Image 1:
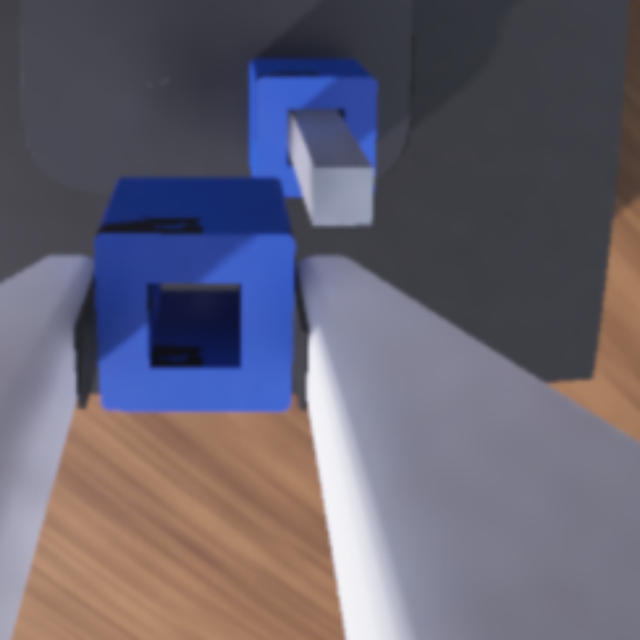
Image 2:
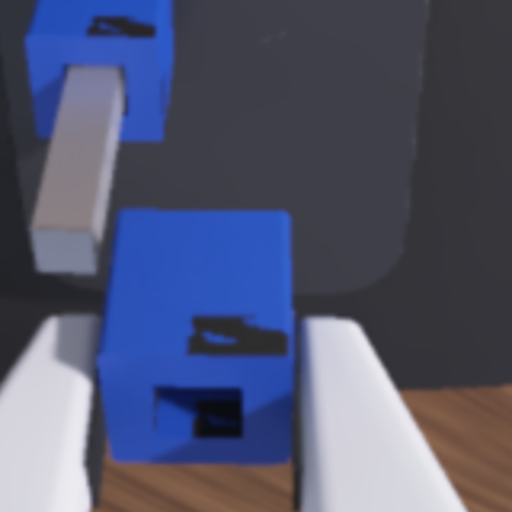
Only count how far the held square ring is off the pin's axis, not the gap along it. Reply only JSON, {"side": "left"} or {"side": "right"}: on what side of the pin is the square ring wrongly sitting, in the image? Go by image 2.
{"side": "right"}
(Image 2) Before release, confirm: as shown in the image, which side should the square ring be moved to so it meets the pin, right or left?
Left
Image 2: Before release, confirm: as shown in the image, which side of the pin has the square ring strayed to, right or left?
Right
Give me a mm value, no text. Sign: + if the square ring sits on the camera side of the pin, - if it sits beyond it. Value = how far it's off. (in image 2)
6.8
